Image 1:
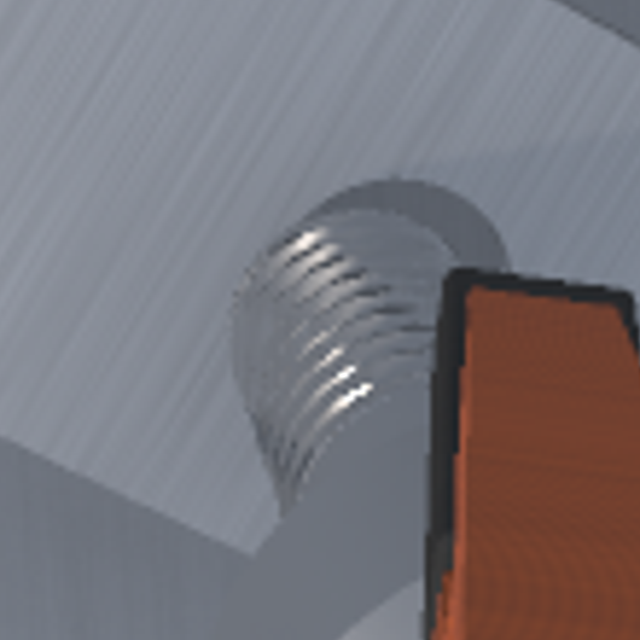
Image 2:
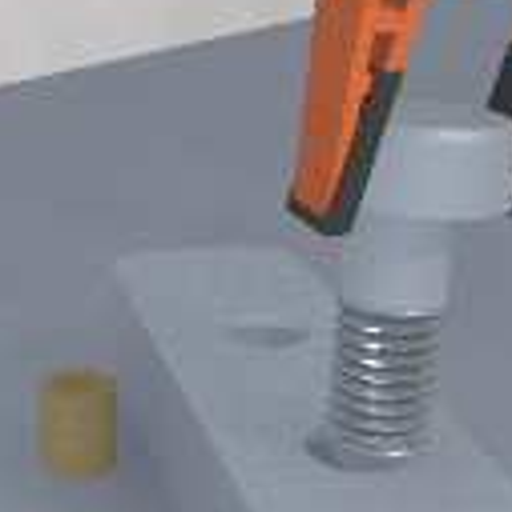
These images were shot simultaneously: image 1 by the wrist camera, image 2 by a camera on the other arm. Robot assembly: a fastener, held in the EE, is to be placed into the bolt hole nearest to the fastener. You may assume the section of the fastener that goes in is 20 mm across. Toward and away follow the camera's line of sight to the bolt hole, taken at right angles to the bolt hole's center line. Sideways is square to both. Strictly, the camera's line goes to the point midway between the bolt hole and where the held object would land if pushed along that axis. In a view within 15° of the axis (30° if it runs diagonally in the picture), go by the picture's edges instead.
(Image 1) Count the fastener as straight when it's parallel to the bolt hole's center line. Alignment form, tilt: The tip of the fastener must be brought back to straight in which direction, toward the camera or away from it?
The tip must be brought back 6° away from the camera.
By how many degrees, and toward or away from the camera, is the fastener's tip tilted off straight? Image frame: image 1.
6 degrees, toward the camera.
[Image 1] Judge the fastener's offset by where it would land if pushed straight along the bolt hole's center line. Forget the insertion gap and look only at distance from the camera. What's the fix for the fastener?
Move it away from the camera.
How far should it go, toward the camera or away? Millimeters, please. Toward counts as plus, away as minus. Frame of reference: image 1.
-2 mm
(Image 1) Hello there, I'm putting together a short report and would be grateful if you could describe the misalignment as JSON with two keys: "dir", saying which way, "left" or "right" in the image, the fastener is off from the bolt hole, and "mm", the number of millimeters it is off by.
{"dir": "left", "mm": 3}
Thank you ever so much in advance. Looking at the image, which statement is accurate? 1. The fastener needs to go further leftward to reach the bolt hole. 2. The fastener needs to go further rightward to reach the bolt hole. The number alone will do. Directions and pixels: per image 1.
2
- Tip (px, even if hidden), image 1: (349, 318)
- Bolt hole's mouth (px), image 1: (389, 302)
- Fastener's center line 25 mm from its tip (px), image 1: (420, 481)
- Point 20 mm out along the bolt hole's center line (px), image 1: (447, 398)
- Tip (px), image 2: (373, 439)
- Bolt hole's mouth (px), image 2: (357, 447)
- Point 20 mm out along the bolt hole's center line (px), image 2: (362, 354)
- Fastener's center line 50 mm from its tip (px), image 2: (404, 190)
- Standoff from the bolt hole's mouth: 3 mm
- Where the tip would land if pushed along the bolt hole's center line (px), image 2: (373, 455)
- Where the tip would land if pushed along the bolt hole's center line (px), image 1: (341, 303)
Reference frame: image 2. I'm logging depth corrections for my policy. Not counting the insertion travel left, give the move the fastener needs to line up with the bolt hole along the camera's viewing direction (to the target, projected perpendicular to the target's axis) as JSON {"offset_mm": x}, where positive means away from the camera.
{"offset_mm": 3}
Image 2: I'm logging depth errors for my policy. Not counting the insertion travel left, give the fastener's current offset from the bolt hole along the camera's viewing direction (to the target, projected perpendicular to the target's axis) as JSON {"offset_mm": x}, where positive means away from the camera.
{"offset_mm": -3}
